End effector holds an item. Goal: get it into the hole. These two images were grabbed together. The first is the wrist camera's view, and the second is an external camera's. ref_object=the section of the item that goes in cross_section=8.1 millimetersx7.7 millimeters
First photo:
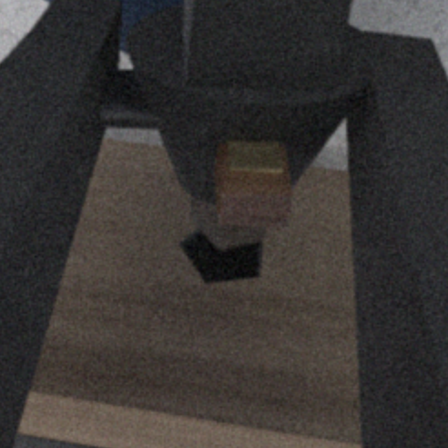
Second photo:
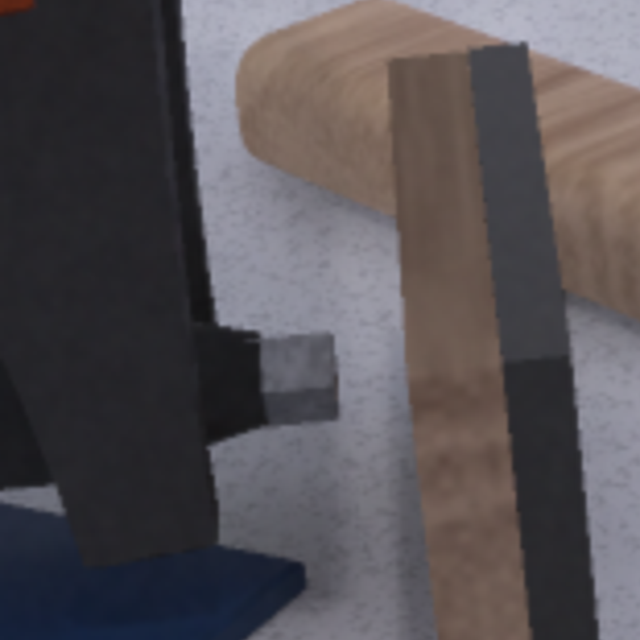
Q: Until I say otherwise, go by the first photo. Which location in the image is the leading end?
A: (229, 221)
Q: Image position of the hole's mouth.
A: (224, 249)
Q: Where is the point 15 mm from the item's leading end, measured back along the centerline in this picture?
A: (244, 115)
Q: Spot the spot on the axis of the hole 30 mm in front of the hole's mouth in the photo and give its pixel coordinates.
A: (252, 33)
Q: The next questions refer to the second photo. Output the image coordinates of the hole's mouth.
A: (418, 386)
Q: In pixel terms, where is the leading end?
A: (335, 371)
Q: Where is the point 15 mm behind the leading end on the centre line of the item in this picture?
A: (164, 387)
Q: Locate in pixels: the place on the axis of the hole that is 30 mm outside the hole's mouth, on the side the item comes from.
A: (77, 423)
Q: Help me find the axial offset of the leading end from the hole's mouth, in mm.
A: 7.0
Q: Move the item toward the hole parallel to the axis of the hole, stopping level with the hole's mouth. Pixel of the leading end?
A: (415, 363)
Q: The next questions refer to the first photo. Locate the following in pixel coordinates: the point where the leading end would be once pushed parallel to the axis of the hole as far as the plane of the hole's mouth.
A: (223, 265)
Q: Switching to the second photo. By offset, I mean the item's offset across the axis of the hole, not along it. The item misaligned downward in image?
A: No
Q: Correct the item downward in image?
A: Yes
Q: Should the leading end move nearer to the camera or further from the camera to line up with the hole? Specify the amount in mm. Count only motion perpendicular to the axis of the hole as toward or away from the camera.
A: 0.9 mm further
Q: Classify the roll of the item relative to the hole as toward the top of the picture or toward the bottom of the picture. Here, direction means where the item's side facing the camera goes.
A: up
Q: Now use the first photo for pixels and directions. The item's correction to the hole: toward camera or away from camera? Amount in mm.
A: Away from camera, 2.2 mm.
